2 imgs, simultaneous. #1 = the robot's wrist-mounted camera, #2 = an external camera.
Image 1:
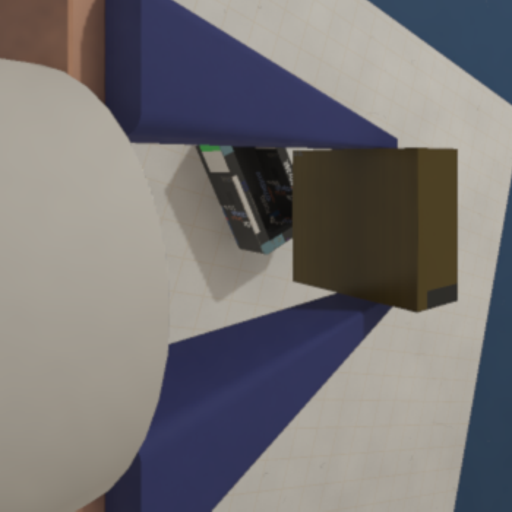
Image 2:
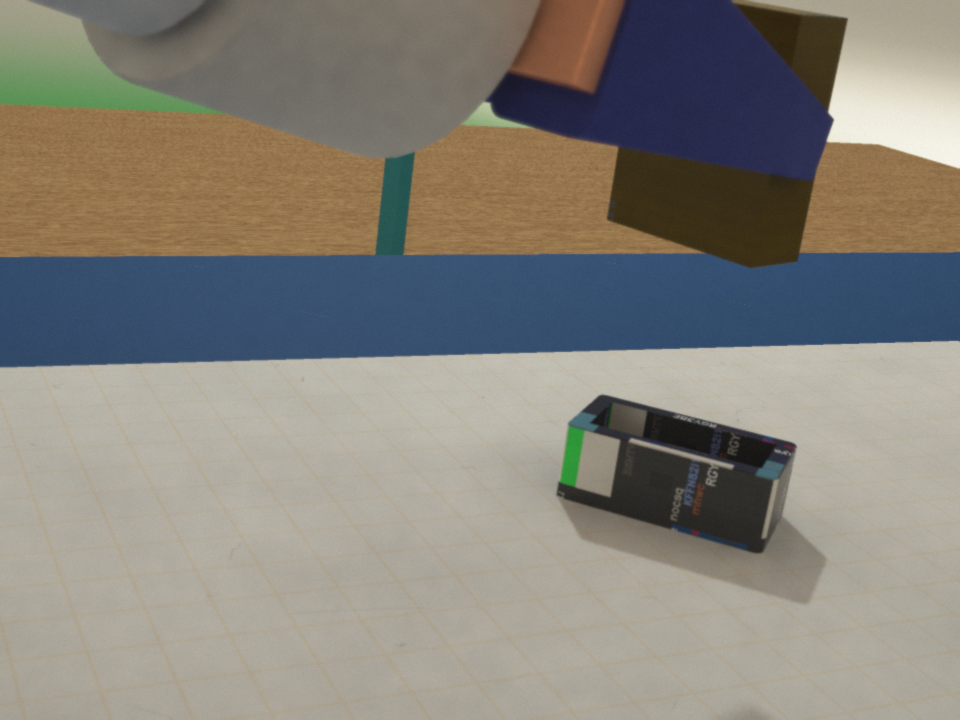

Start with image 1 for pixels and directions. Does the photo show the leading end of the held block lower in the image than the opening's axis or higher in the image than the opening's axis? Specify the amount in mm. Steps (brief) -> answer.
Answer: Leading end at (313, 214), opening at (269, 184)
Gap along the axis ≈ 59.3 mm
Pushed straight in, it lands at (229, 205)
Its miss has a component of 23.9 px down in the image
Scale that way ≈ 2.22 px/mm
Offset = 23.9 / 2.22 = 10.8 mm
=> Lower, 10.8 mm
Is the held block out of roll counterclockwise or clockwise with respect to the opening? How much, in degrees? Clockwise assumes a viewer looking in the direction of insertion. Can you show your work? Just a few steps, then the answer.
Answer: Across its leading end, its midline runs from (313, 277) to (313, 150)
Matched to the opening, that would run from (333, 268) to (291, 156)
So it's rolled about 25° clockwise
=> Clockwise, 25°
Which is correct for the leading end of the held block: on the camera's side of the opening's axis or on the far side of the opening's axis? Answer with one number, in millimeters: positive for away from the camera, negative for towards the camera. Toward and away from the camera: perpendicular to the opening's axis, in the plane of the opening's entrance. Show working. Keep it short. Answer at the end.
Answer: Image 1: leading end at (313, 214), opening at (269, 184)
Image 2: leading end at (699, 240), opening at (683, 433)
Let g be the gap along the axis, d the offset away from image 1's camera, and s the offset downward in image 1
s ≈ 10.8 mm
In image 1 it looks 16.4 mm out along the axis: 0.56 g + 0.83 d - 0.03 s = 16.4
In image 2 it looks 48.2 mm out along the axis: 0.94 g + 0.26 d - 0.23 s = 48.2
Solving: g = 59.4 mm, d = -20.0 mm
=> -20.0
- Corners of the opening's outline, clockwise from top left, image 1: (230, 145), (268, 127), (303, 219), (270, 241)
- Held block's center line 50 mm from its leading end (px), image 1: (417, 225)
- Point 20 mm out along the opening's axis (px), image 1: (295, 185)
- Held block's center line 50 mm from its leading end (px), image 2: (736, 38)
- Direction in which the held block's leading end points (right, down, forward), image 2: [-0.13, 0.94, 0.32]
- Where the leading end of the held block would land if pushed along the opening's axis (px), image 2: (659, 458)
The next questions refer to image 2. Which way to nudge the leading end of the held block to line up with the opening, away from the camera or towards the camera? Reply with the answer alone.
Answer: Away
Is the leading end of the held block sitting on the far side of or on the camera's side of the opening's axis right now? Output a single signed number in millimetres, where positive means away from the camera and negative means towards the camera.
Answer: -21.8
